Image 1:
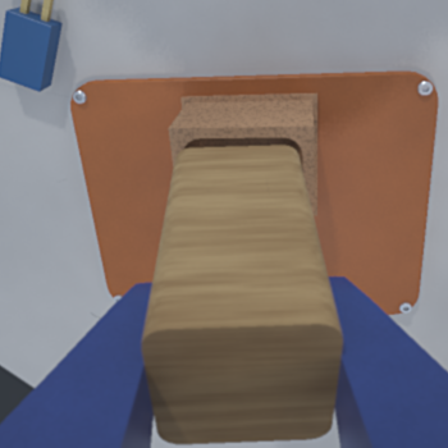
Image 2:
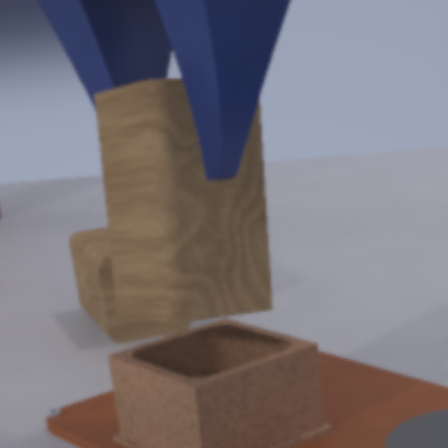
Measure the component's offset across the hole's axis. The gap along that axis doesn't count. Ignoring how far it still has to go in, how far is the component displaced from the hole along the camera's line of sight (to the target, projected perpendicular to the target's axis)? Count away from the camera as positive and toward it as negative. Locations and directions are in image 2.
-2.8 mm
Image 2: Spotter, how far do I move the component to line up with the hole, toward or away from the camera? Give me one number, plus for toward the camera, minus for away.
-2.8 mm
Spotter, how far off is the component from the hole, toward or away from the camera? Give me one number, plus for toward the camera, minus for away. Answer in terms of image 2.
+2.8 mm
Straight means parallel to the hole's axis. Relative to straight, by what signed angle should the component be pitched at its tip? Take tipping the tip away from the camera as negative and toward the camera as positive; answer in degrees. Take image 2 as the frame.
-10°
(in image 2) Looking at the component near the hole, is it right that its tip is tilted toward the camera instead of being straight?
Yes
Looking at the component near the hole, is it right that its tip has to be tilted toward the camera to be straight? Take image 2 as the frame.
No
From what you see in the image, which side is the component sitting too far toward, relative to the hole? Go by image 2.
The left
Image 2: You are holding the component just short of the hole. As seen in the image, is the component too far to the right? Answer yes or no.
No
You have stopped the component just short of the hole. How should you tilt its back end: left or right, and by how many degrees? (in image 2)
Left, 2°
